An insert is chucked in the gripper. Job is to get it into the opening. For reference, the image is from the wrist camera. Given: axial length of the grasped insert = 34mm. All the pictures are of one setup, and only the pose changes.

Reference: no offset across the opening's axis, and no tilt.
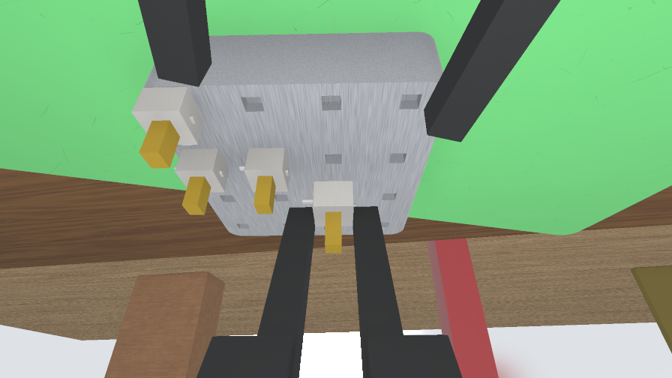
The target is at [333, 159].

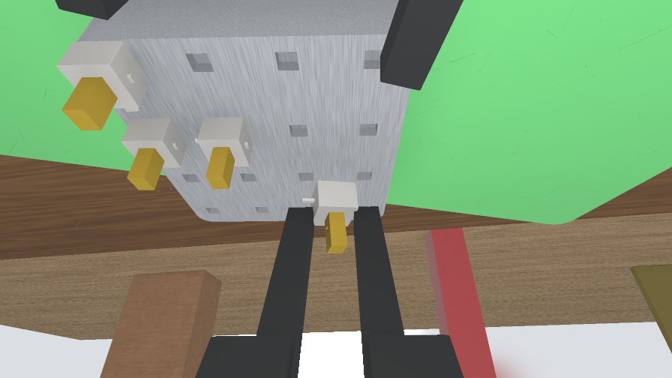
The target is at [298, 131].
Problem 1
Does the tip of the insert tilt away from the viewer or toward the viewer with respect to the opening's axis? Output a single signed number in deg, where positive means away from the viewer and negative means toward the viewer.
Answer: -1
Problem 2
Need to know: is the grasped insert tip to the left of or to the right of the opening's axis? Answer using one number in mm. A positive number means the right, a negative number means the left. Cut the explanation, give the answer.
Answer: 16.6

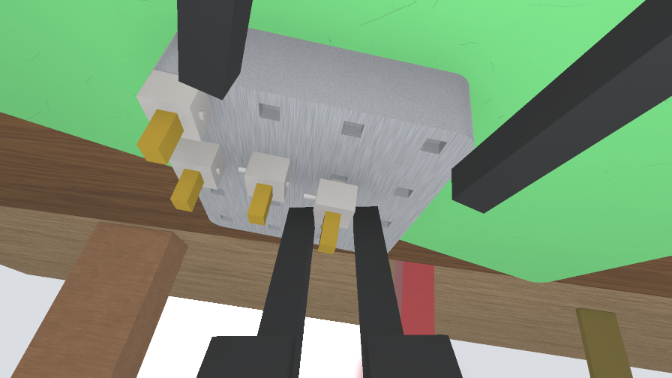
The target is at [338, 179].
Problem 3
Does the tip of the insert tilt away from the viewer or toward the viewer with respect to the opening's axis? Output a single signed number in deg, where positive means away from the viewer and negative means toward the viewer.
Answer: 0

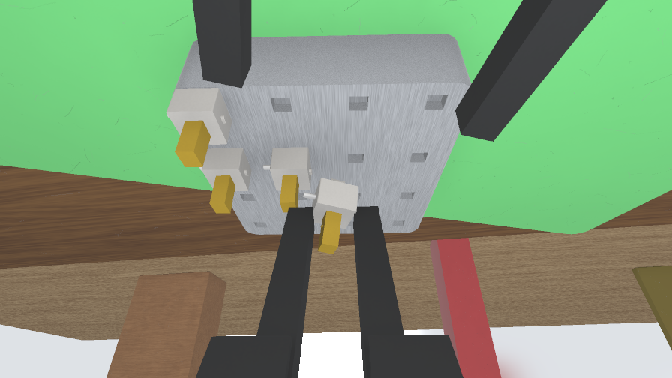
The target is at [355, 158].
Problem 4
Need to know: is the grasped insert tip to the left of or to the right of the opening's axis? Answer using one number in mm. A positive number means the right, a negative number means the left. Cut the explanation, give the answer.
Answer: -10.1

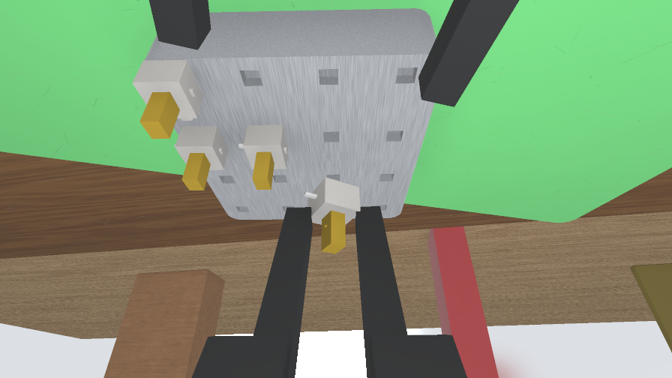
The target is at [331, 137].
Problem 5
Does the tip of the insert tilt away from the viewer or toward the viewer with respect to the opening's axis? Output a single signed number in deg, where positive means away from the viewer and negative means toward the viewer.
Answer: 1
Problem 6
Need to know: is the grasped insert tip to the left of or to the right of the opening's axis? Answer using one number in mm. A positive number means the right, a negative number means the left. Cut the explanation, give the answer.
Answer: 1.0

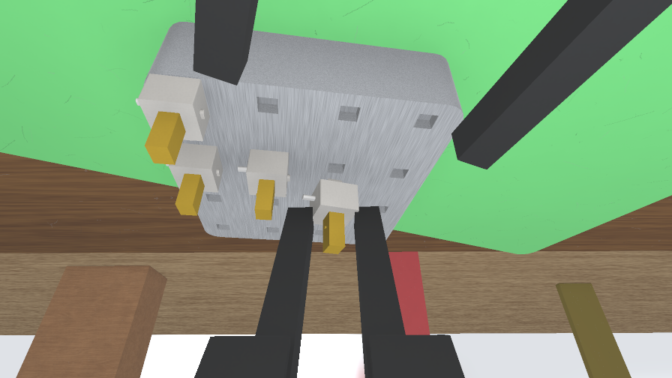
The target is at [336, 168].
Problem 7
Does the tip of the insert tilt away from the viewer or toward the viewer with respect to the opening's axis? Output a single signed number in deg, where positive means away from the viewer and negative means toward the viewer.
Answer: -2
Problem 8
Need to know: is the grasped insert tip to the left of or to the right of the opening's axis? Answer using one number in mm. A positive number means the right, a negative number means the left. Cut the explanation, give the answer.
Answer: -1.6

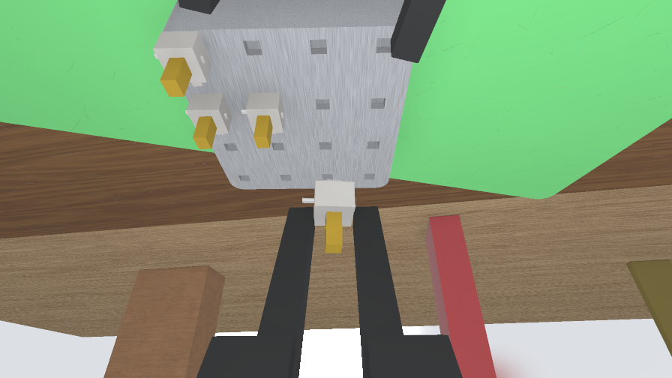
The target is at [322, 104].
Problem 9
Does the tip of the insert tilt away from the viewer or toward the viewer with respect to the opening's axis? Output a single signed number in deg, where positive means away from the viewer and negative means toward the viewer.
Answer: 0
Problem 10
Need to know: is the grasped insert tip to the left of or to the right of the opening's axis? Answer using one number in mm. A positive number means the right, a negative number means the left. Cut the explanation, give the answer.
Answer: 6.4

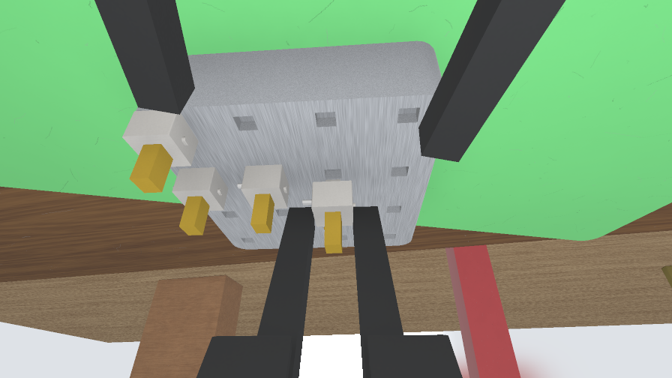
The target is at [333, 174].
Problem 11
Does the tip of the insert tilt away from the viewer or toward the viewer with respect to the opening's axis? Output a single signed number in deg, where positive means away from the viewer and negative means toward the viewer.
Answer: 0
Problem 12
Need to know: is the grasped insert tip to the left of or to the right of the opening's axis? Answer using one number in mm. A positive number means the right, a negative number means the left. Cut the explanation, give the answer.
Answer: 0.2
